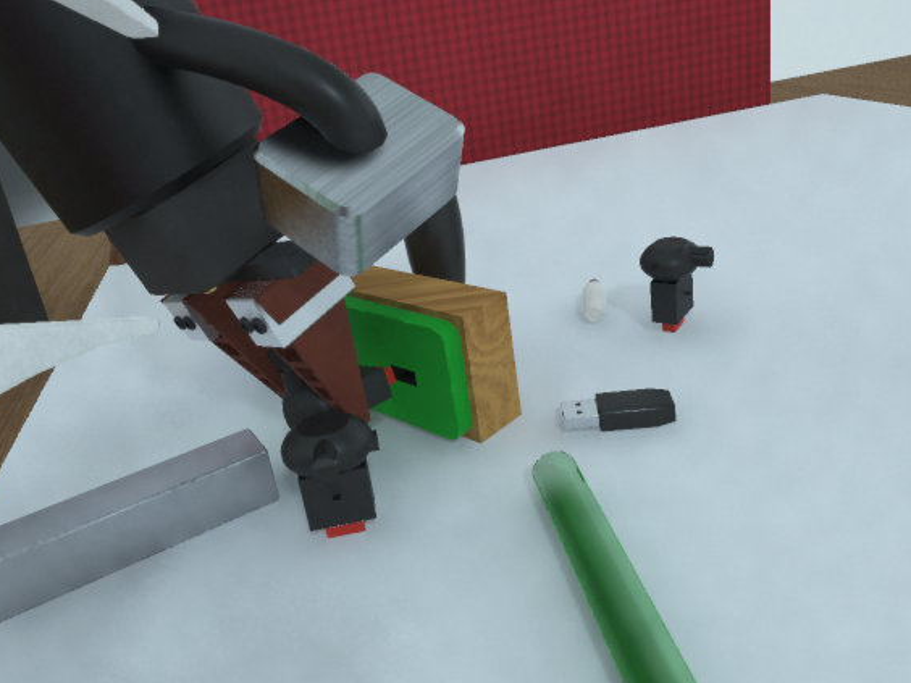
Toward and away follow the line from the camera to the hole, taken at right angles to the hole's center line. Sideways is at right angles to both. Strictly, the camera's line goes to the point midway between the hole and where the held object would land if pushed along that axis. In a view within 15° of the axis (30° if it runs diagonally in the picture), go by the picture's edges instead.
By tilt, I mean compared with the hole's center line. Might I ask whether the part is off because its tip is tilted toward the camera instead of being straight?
Yes

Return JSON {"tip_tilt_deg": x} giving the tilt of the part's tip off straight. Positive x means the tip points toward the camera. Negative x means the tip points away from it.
{"tip_tilt_deg": 3}

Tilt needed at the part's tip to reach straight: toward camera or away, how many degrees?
Away, 3°

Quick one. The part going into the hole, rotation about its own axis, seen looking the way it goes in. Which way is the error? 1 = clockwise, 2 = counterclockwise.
2

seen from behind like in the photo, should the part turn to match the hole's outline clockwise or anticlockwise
clockwise

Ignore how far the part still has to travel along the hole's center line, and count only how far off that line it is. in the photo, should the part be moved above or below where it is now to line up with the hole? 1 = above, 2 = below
2

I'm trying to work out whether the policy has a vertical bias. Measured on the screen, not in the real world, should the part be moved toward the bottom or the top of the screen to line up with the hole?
Bottom

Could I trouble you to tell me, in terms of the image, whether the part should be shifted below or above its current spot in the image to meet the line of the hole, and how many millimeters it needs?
Below, 4 mm

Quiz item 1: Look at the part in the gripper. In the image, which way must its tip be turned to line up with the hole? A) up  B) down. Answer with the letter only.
A

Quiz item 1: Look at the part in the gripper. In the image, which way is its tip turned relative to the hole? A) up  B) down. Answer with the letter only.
B

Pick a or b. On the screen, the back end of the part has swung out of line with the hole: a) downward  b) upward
b
